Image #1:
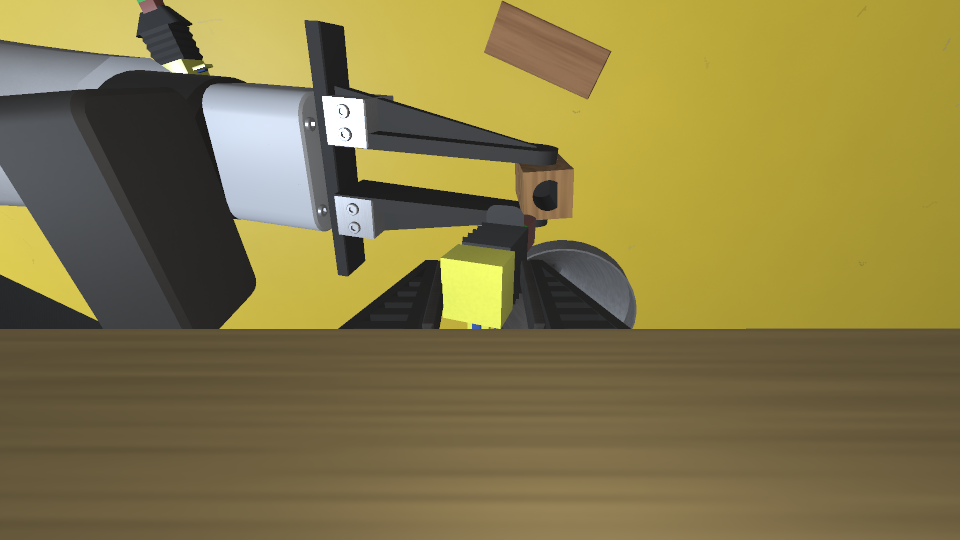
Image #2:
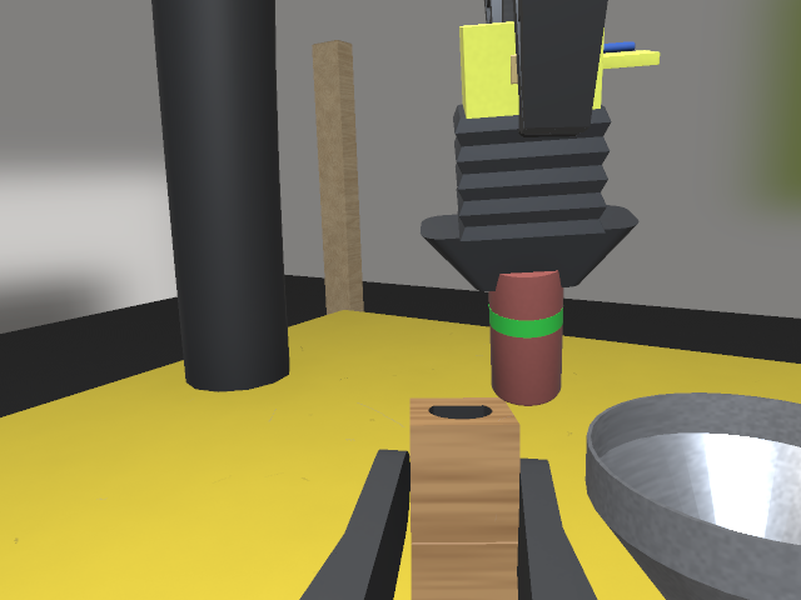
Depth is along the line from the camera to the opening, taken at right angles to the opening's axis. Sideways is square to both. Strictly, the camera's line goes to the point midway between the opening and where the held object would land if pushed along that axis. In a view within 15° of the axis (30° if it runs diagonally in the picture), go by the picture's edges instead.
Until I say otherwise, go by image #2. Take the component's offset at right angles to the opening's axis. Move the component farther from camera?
Yes

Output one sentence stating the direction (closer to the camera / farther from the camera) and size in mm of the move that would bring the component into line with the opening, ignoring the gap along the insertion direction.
Move it 7.0 mm farther from the camera.

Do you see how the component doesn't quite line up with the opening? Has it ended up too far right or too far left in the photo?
It's ended up too far right.

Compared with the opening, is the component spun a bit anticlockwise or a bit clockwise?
clockwise

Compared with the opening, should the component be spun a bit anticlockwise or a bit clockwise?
anticlockwise

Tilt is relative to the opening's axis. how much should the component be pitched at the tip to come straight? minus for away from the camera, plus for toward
+20.2°

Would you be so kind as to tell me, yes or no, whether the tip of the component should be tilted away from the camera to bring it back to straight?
No
